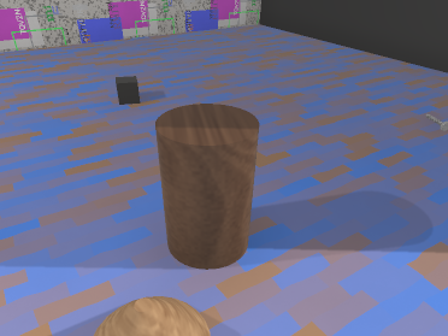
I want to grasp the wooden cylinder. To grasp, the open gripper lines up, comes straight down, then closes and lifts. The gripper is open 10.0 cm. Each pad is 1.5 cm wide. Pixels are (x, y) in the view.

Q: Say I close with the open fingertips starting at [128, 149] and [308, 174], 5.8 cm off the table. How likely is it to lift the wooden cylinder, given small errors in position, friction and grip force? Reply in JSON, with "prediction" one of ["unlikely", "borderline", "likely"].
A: {"prediction": "likely"}
